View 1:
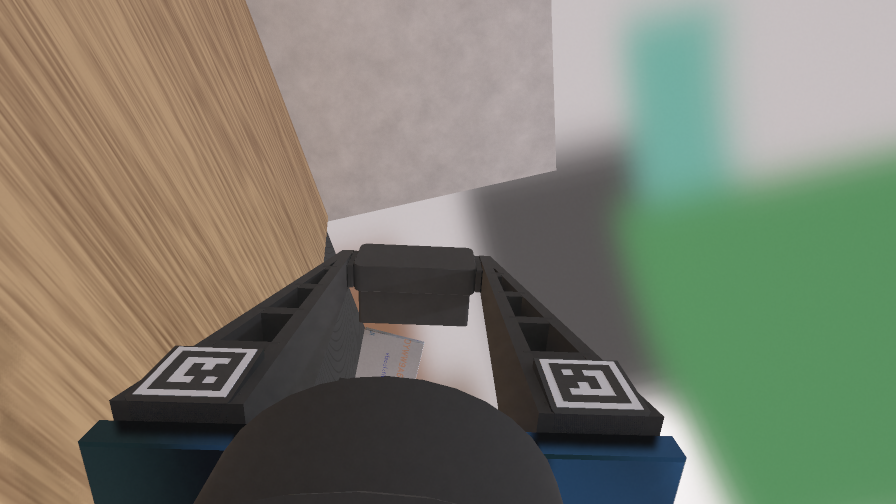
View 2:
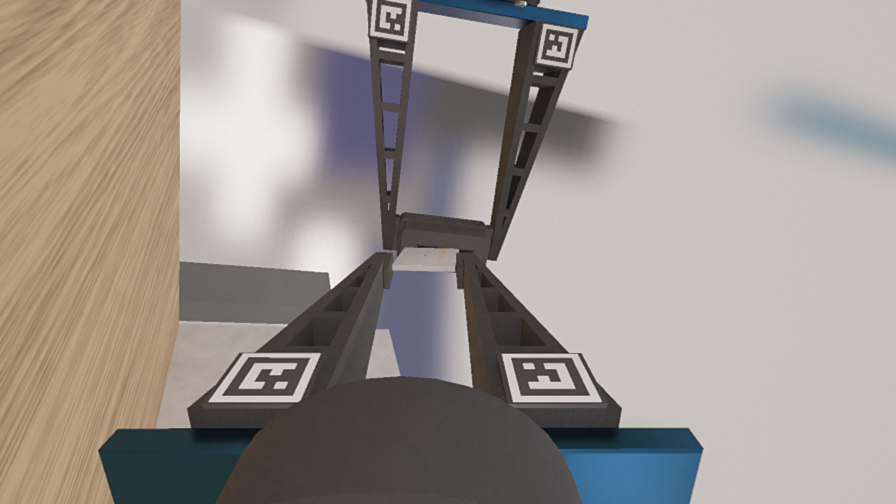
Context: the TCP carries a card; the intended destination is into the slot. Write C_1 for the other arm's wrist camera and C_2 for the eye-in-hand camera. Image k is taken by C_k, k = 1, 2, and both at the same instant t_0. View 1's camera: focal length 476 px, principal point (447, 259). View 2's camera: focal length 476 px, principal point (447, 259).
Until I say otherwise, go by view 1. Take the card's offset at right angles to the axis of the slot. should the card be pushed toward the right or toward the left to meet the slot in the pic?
toward the right
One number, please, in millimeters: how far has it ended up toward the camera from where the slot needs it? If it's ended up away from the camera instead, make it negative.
+3.1 mm
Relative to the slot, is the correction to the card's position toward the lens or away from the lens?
Away from the lens
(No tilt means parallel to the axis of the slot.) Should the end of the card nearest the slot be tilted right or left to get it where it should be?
left
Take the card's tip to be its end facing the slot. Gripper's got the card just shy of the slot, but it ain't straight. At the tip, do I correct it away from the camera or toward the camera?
Toward
